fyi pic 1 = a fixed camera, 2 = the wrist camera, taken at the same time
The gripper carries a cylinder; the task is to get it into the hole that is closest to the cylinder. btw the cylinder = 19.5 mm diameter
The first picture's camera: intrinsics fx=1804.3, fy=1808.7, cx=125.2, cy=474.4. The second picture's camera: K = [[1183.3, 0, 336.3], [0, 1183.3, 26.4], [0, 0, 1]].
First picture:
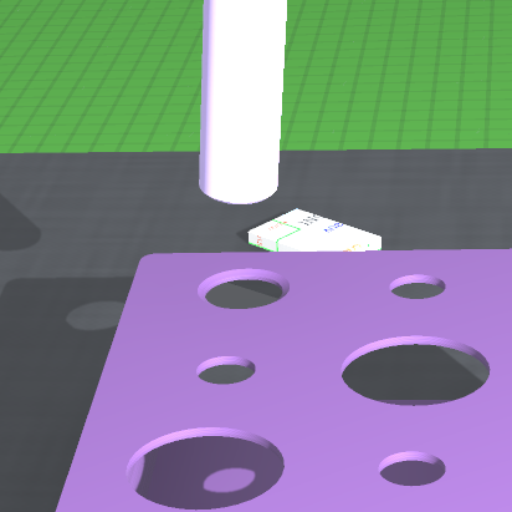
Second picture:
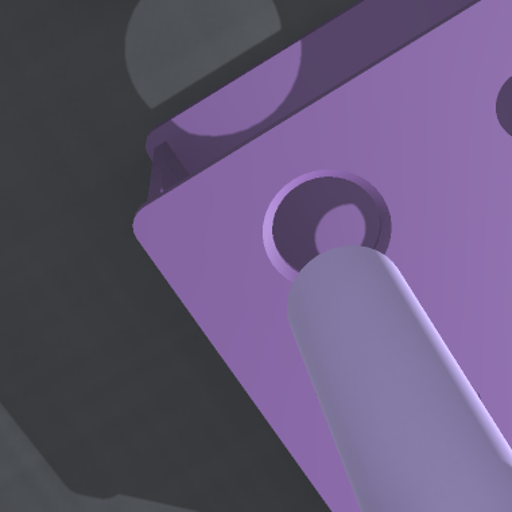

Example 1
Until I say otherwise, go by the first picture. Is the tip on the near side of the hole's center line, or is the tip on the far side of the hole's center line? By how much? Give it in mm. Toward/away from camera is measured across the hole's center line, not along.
0 mm

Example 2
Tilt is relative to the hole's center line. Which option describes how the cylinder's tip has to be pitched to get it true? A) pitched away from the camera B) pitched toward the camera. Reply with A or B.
B

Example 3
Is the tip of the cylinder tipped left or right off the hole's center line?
Left

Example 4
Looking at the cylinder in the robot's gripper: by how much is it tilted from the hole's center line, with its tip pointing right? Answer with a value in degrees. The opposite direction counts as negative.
-5
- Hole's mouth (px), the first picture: (243, 288)
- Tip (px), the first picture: (238, 187)
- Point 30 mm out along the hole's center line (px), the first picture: (237, 178)
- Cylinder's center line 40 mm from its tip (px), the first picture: (244, 33)
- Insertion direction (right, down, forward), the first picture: [0.08, 0.85, 0.52]
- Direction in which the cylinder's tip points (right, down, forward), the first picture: [0.00, 0.81, 0.58]
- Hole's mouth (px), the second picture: (327, 230)
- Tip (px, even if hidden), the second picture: (345, 299)
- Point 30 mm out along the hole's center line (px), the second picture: (346, 304)
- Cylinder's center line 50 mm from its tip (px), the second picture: (438, 486)
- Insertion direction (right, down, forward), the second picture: [-0.11, -0.23, 0.97]
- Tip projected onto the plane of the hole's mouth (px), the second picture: (328, 231)
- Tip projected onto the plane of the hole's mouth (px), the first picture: (243, 288)

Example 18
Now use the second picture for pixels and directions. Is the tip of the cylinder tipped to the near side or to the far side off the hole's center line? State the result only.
Near side
